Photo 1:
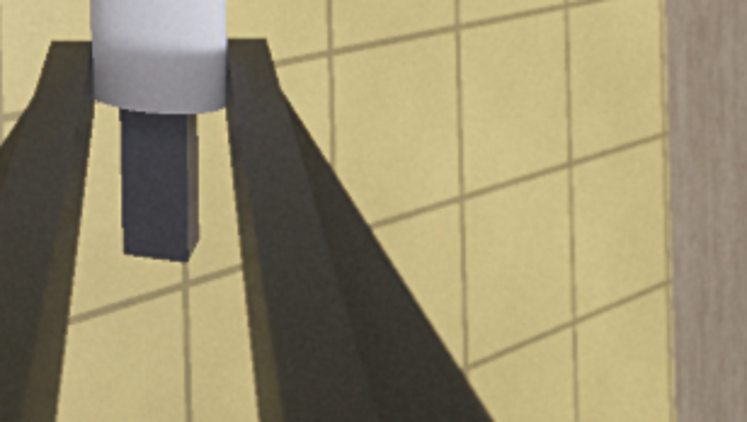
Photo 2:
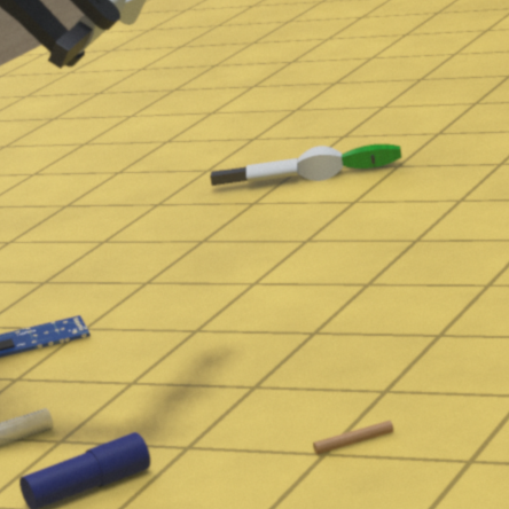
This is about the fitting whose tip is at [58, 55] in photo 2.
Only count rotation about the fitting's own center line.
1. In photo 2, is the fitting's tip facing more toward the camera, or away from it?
Toward
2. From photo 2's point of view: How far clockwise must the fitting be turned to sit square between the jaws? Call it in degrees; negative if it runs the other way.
15.8
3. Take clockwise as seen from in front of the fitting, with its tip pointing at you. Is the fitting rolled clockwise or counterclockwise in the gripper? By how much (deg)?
Counterclockwise, 15.8°
